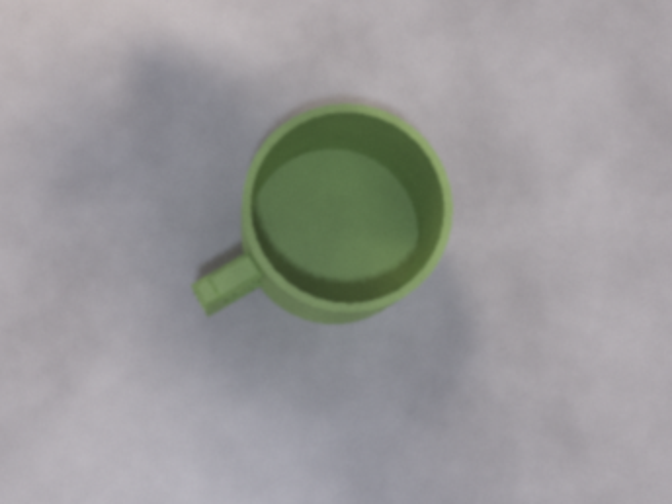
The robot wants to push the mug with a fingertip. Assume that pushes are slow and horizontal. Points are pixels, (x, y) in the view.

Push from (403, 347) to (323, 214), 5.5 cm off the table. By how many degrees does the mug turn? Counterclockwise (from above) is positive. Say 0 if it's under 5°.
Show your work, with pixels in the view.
In the view, it goes mostly up.
The center of mass is at (327, 229). Projected to the push's height, it's at (331, 221).
The push's line passes through the center of mass.
Pushing up, through the center of mass, slides it with almost no turn.
Answer: 0
